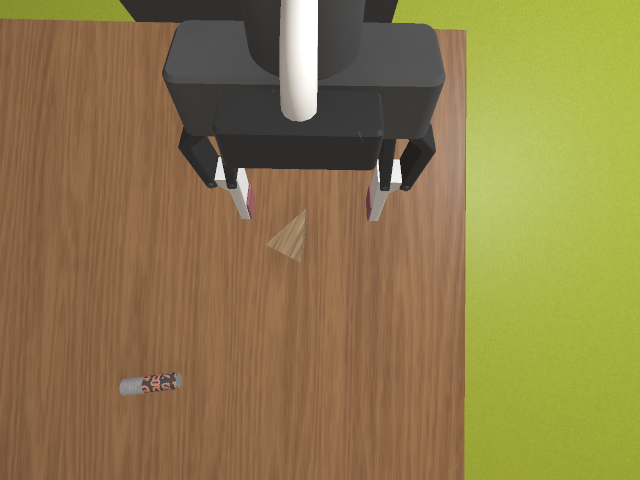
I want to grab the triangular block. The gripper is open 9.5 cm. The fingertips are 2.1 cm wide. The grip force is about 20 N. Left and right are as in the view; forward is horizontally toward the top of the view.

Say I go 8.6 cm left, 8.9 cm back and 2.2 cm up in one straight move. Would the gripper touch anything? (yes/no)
no
